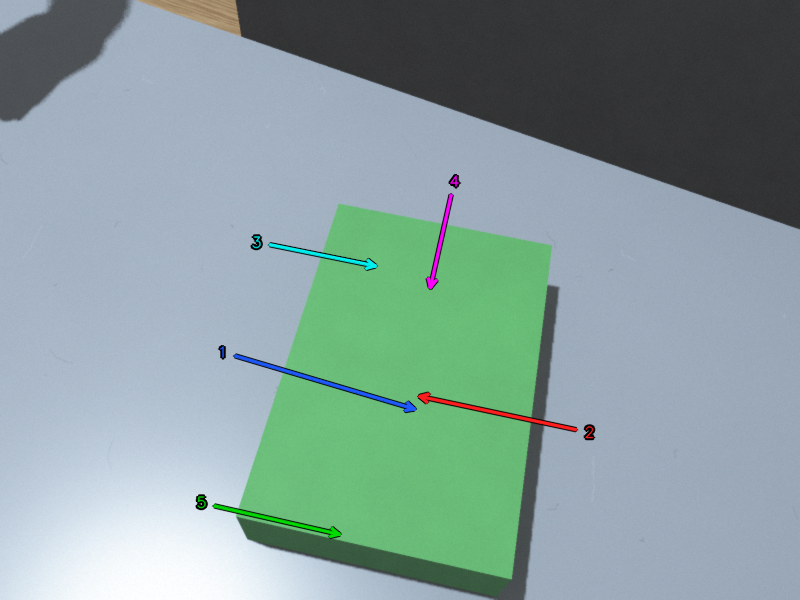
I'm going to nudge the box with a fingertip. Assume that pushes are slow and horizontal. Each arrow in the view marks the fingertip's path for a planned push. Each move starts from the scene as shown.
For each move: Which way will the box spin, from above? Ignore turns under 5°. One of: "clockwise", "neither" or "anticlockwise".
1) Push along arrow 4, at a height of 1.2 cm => neither
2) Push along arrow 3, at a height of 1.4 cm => clockwise
